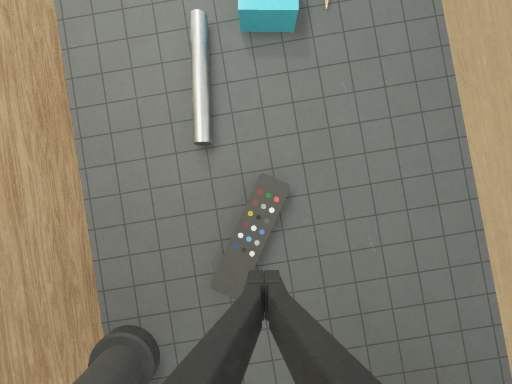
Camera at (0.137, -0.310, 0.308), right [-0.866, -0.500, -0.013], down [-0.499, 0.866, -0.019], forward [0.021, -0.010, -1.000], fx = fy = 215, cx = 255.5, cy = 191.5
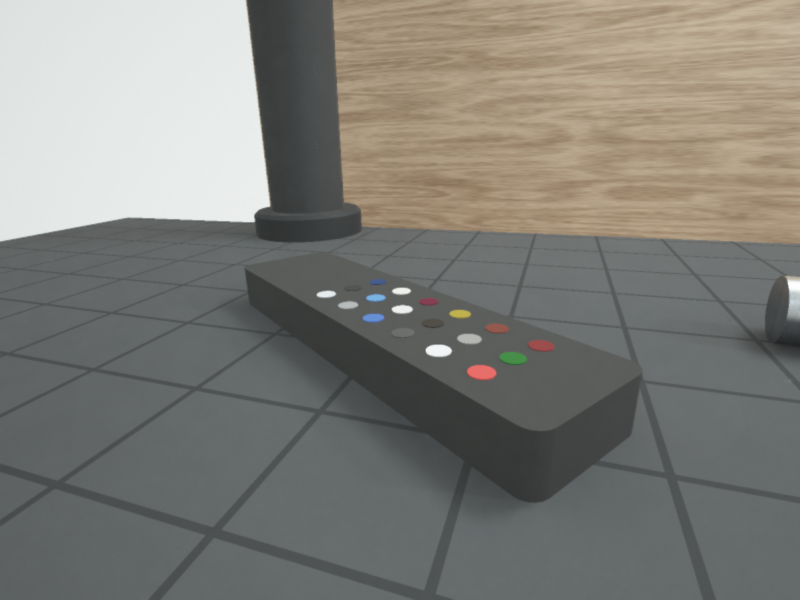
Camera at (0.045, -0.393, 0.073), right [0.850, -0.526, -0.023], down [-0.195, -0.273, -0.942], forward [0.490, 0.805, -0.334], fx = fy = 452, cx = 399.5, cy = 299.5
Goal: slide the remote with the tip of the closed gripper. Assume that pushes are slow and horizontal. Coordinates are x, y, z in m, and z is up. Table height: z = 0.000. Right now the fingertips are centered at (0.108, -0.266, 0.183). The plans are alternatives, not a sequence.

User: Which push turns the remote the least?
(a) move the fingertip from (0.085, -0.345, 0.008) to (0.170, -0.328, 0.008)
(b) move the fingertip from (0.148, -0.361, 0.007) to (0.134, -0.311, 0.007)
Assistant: (b)
